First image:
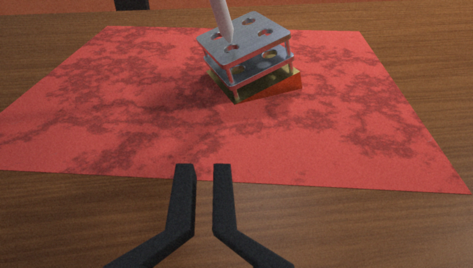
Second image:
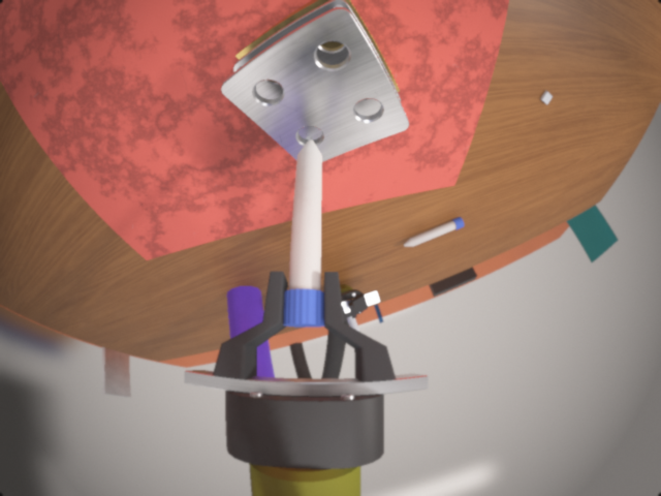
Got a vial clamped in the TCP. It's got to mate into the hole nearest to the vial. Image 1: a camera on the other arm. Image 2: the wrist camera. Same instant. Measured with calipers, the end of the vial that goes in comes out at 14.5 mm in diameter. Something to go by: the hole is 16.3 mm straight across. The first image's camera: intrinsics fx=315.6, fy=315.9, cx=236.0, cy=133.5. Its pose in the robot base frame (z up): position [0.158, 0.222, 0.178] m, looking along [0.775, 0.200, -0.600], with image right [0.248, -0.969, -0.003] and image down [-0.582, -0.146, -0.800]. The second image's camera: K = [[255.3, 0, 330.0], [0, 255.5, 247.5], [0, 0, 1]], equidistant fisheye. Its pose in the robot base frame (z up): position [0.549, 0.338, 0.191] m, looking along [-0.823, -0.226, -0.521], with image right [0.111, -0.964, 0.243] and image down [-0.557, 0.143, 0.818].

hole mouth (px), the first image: [231, 48]
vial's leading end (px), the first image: [230, 42]
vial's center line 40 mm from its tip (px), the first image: [218, 5]
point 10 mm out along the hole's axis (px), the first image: [228, 39]
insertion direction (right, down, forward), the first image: [0.25, 0.70, 0.67]
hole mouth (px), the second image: [310, 136]
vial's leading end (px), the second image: [310, 141]
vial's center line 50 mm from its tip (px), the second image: [307, 210]
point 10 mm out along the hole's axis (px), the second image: [309, 147]
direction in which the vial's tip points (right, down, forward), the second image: [-0.01, -0.93, 0.38]
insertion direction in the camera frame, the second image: [-0.01, -0.91, 0.41]
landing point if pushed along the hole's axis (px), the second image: [311, 135]
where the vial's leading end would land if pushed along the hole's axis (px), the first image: [231, 47]
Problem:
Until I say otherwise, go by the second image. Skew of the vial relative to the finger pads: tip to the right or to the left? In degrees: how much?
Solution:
0°
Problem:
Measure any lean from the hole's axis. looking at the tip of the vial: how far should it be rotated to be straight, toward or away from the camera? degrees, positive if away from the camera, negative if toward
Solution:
+2°
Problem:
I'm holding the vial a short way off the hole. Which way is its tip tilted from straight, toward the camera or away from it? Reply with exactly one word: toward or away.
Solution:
toward
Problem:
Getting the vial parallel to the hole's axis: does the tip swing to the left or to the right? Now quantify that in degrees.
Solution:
0°
